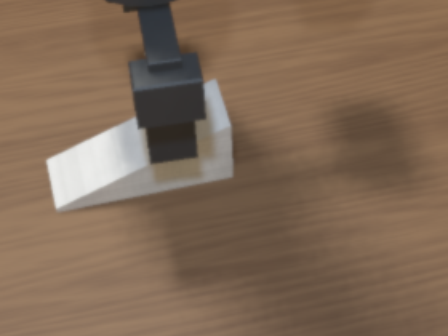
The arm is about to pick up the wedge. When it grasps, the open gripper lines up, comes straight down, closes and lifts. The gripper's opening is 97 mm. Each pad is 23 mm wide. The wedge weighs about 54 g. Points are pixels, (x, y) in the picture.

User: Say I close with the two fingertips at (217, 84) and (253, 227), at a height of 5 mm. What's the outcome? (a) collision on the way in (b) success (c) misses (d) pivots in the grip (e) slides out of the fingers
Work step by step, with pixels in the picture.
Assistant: Way in: clear.
The fingers overlap it by 33 mm from their tips.
Width at the pads: 31 mm
Once gripped, the pads press on it head-on.
Weight: about 54 g
Center of mass: (162, 148), 30 mm horizontally from the middle of where it's gripped
The pads can hold that.
Answer: b
